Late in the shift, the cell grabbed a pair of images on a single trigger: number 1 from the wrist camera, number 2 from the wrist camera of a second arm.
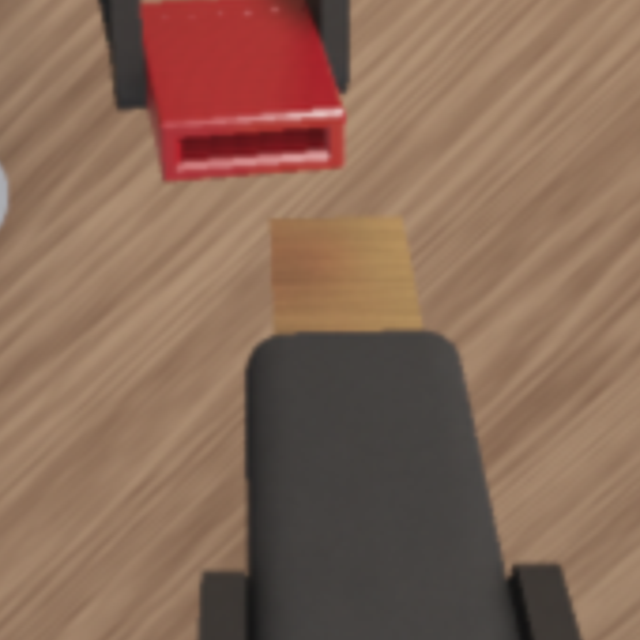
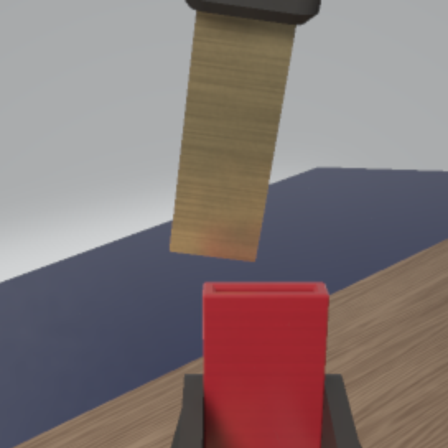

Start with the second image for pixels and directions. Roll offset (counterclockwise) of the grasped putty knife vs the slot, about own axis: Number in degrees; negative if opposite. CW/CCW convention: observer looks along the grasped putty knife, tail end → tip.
0.0

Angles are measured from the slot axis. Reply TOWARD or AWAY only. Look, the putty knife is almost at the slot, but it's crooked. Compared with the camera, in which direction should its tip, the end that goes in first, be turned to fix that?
TOWARD

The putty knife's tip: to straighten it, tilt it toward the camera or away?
Toward, by 10.0°.

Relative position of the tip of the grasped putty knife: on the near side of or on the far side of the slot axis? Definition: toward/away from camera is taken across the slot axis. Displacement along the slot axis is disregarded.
Far side

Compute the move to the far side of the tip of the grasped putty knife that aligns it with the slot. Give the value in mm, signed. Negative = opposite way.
-9

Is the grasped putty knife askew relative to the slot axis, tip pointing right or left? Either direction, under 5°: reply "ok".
Left

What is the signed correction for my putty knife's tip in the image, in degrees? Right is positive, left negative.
7.8°
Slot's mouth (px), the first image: (253, 148)
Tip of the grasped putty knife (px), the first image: (335, 220)
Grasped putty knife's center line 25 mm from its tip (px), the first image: (345, 306)
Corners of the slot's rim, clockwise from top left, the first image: (180, 141), (326, 130), (326, 154), (181, 165)
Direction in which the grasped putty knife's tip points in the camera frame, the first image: [-0.03, -0.54, 0.84]
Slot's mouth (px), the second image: (265, 288)
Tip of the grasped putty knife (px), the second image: (212, 255)
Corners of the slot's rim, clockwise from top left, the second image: (216, 285), (313, 285), (315, 290), (216, 290)
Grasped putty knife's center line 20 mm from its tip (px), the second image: (227, 151)
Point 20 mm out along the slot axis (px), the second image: (268, 175)
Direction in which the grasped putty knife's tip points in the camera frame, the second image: [-0.13, 0.82, 0.56]
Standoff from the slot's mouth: 4 mm
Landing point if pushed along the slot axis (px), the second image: (212, 274)
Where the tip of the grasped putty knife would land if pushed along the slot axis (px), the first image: (331, 205)
